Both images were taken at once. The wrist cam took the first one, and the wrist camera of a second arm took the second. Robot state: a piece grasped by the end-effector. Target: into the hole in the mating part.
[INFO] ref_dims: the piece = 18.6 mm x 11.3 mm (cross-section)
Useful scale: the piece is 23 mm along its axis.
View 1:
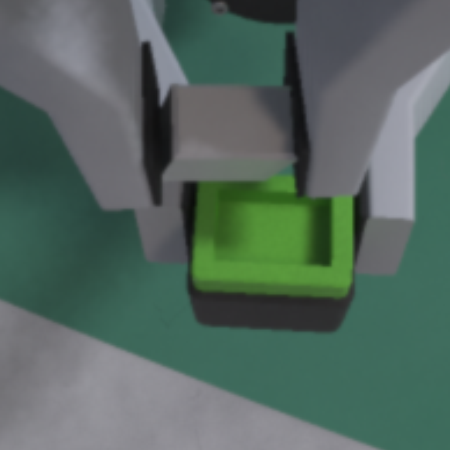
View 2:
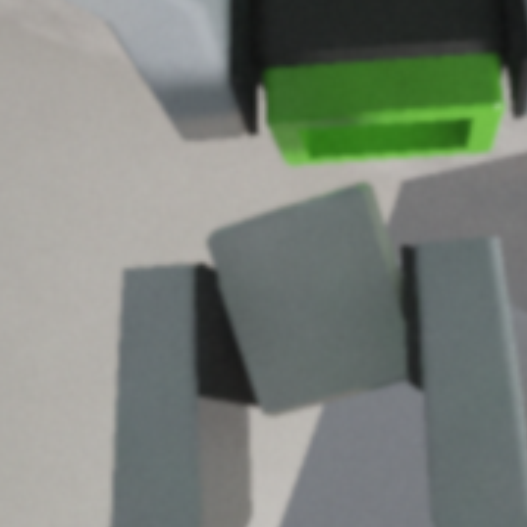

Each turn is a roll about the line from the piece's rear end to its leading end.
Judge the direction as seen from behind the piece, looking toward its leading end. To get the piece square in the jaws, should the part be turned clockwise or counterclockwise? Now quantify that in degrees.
counterclockwise, 2°
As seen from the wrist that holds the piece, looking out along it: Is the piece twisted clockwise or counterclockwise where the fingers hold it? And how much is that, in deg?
clockwise, 2°
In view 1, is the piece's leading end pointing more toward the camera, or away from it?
away
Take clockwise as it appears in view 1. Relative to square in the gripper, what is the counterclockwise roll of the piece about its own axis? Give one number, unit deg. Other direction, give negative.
-2
